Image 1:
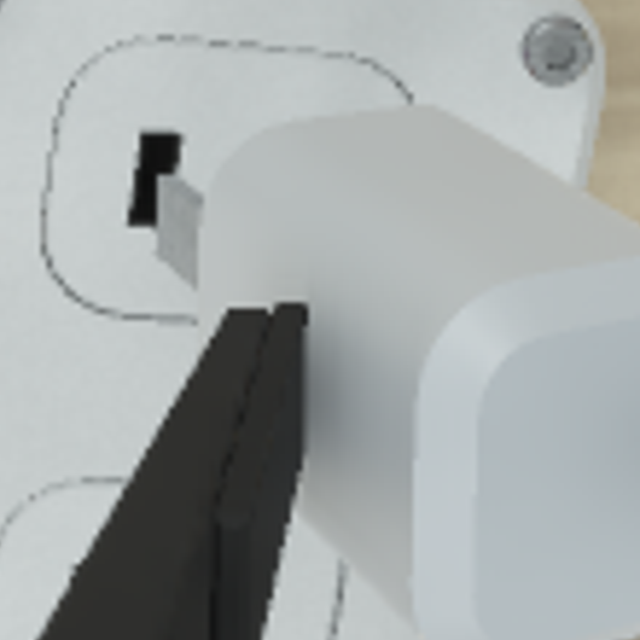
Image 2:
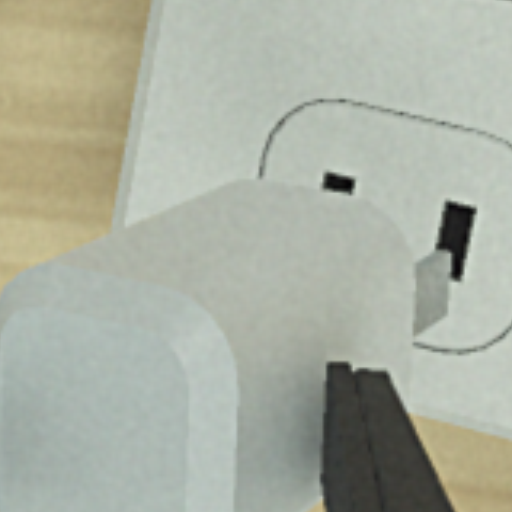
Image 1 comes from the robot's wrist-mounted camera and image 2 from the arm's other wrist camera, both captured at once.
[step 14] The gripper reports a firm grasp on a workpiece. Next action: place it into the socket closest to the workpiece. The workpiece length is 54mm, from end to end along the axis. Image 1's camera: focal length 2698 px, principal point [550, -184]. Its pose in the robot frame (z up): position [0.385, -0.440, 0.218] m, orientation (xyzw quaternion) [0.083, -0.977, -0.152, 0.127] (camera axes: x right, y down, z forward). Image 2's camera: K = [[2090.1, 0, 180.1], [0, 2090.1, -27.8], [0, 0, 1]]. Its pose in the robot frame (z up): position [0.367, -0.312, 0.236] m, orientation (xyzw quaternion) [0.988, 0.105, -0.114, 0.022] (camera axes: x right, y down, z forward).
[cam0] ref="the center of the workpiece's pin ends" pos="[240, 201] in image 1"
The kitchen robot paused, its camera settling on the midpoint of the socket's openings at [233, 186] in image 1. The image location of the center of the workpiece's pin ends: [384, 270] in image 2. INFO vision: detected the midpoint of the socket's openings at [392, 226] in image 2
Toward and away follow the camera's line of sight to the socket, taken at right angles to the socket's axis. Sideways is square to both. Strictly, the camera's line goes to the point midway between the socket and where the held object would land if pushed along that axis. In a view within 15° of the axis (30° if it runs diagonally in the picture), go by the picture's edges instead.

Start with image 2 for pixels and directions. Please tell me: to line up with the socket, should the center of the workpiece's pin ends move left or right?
left

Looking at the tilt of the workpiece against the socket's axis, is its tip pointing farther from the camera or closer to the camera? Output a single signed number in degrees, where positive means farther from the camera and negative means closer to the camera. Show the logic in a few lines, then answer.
Tip at [384, 270]
50 mm back along its center line: [119, 424]
If it were straight, that would be at [282, 439]
The difference has a component of 86.2 px farther from the camera
At about 12.03 px/mm, that's 86.2 / 12.03 = 7.2 mm
Its back end leans asin(7.2 / 50) = 8° that way, so its tip points closer to the camera
So: -8

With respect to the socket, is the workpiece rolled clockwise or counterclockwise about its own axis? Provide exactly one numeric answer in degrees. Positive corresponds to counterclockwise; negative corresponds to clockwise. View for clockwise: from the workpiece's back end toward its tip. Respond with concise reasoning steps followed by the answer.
Across its tip, its midline runs from [383, 300] to [386, 239]
Matched to the socket, that would run from [379, 299] to [390, 240]
So it's rolled about 8° counterclockwise
So: 8

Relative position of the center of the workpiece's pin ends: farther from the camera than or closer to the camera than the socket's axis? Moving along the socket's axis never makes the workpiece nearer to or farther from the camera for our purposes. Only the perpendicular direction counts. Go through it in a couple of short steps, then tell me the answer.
Image 2: tip at [384, 270], socket at [392, 226]
Image 1: tip at [240, 201], socket at [233, 186]
Let g be the gap along the axis, d the offset away from image 2's camera, and s the offset to the right in image 2
s ≈ 1.6 mm
In image 2 it looks 4.1 mm out along the axis: 0.28 g + 0.96 d - 0.01 s = 4.1
In image 1 it looks 1.2 mm out along the axis: 0.37 g - 0.63 d - 0.68 s = 1.2
Solving: g = 9.0 mm, d = 1.7 mm
So: farther

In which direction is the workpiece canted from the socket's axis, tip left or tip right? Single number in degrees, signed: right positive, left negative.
13

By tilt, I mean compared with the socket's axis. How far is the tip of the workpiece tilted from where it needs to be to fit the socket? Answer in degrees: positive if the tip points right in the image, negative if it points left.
+13°
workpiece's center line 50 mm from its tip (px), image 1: [566, 451]
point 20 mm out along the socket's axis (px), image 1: [269, 281]
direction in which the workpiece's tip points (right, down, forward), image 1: [-0.49, -0.18, 0.85]
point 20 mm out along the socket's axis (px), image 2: [360, 277]
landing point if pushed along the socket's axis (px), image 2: [398, 247]
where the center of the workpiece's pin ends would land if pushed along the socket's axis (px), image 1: [225, 161]
